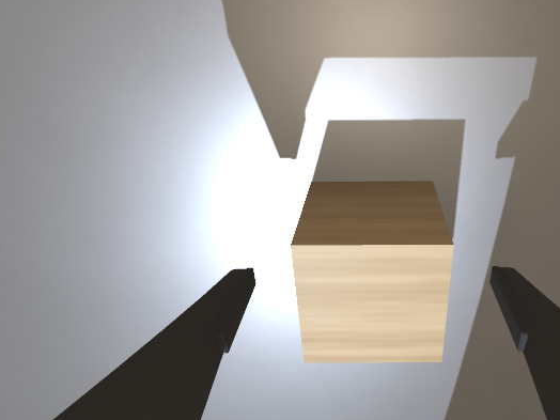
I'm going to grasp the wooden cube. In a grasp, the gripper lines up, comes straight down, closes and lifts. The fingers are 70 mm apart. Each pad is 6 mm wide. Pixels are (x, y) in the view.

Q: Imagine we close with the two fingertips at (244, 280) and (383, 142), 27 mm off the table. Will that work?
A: No.
